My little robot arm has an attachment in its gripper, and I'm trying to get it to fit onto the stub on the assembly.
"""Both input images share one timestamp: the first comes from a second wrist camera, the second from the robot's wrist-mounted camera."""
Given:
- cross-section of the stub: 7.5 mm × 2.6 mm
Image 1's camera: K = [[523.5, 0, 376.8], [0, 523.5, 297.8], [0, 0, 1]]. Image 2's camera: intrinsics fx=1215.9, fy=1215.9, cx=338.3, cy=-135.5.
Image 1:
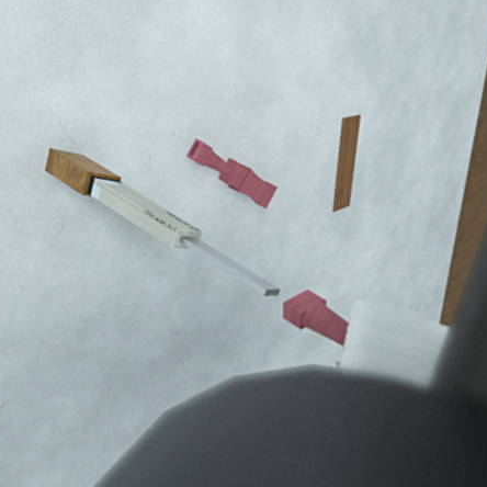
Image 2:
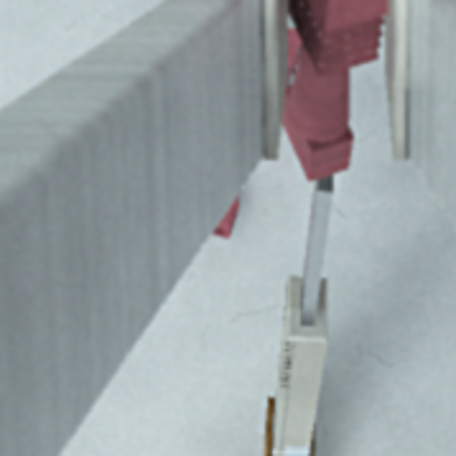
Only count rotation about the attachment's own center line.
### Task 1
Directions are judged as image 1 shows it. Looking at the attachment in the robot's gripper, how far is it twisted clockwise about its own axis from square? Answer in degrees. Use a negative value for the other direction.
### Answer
-23
